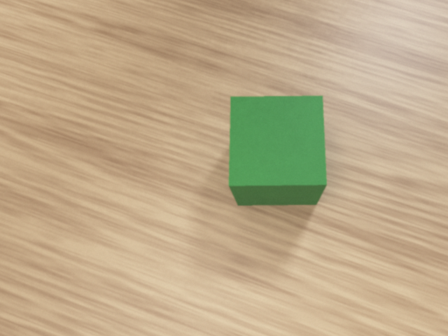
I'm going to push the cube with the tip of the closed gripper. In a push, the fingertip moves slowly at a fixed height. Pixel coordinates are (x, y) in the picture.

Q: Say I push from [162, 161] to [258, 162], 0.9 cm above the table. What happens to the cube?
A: It slides along with almost no turn.
